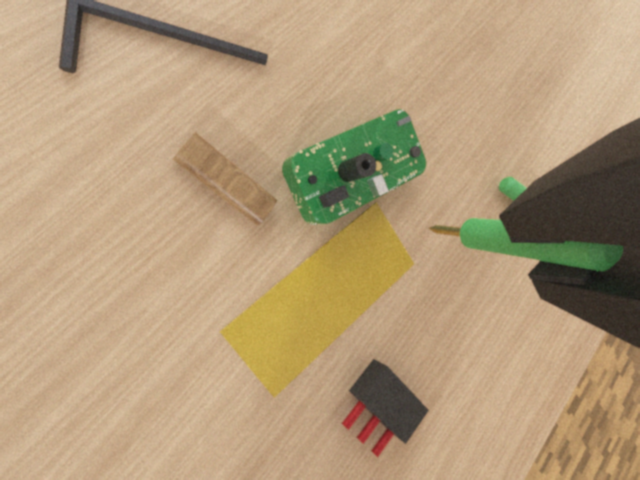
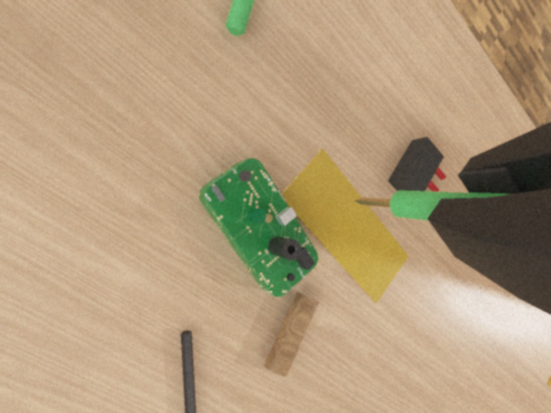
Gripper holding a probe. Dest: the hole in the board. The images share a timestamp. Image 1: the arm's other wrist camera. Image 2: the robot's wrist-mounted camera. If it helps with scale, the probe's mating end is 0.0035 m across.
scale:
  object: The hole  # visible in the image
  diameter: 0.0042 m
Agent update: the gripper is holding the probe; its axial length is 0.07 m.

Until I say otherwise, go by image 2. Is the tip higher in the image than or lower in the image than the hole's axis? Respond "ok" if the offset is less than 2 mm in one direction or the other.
Higher
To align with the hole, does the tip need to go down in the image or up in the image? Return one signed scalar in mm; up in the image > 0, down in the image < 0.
-25.7
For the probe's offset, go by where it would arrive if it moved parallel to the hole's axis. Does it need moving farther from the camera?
No.
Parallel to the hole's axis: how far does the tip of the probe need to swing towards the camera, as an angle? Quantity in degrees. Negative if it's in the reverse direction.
-6
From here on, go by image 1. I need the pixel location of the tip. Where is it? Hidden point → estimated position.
(428, 228)
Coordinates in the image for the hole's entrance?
(366, 164)
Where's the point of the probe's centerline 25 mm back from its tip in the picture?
(473, 233)
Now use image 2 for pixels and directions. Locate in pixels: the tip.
(354, 200)
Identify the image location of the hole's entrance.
(291, 249)
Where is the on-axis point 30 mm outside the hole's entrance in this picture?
(328, 259)
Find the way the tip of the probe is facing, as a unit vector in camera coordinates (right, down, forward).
[-0.51, -0.07, 0.86]
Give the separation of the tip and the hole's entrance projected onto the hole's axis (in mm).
16.3
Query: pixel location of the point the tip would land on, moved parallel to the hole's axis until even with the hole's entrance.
(333, 201)
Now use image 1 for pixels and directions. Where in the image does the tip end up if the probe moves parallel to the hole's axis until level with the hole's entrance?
(404, 229)
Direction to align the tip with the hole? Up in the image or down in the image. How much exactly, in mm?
29.9 mm up
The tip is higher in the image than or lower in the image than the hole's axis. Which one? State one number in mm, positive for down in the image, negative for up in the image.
+29.9
